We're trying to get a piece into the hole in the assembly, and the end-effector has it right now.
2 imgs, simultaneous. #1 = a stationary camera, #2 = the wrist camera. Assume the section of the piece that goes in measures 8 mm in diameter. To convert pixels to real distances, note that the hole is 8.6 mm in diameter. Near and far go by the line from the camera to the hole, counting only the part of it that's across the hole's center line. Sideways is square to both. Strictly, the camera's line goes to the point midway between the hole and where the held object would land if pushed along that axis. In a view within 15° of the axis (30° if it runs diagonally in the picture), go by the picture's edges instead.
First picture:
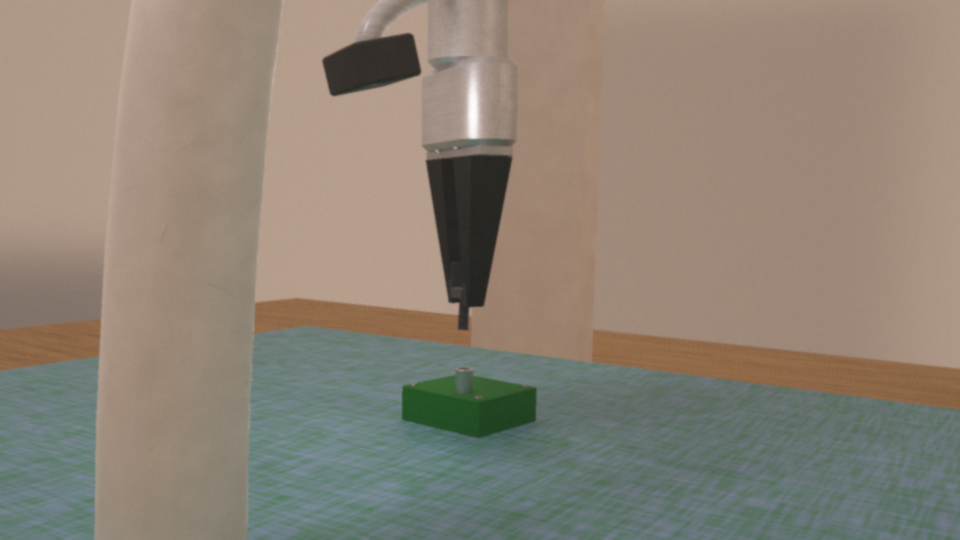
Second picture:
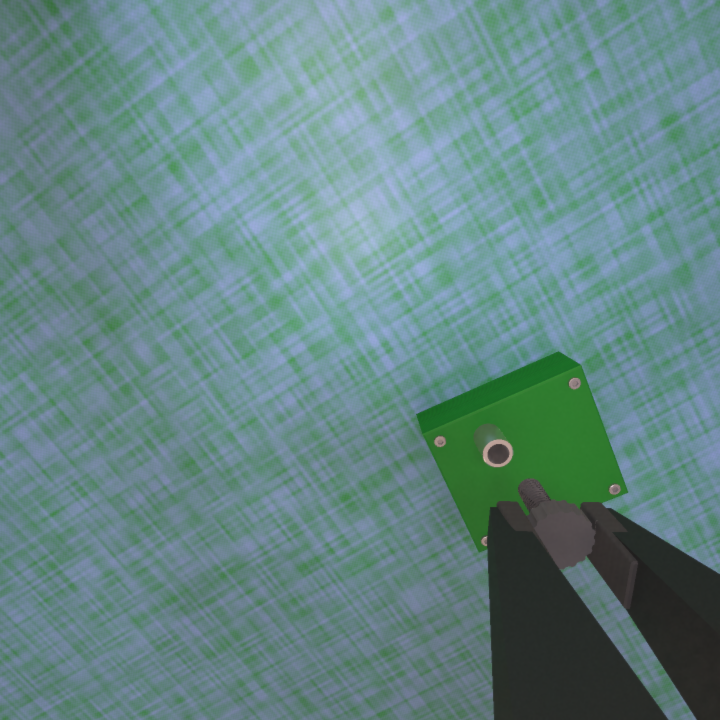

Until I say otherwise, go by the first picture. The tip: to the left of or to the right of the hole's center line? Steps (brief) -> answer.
Tip at [462, 329], hole at [464, 368]
Gap along the axis ≈ 26.7 mm
Pushed straight in, it lands at [462, 368]
Its miss has a component of 2.2 px to the left
Scale that way ≈ 1.47 px/mm
Offset = 2.2 / 1.47 = 1.5 mm
=> Left
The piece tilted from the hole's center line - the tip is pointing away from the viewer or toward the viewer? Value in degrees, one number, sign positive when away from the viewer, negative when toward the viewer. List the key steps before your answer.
If it were straight, the piece would be seen about 82° from end-on
It's seen about 82° from end-on
Its rear end leans 82 - 82 = 0°
=> 0
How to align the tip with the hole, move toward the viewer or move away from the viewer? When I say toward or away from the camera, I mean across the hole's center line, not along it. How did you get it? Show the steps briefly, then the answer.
The first picture: tip at [462, 329], hole at [464, 368]
The second picture: tip at [529, 488], hole at [498, 454]
Let g be the gap along the axis, d the offset away from the first picture's camera, and s the offset to the right in the first picture
s ≈ -1.5 mm
In the first picture it looks 26.7 mm out along the axis: 0.98 g + 0.19 d = 26.7
In the second picture it looks 14.4 mm out along the axis: 0.5 g + 0.73 d + 0.47 s = 14.4
Solving: g = 26.8 mm, d = 2.3 mm
=> Toward
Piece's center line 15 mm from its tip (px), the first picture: [464, 307]
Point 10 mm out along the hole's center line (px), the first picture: [464, 354]
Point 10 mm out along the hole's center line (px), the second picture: [505, 466]
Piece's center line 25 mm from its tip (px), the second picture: [557, 534]
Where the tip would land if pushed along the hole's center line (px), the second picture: [505, 453]
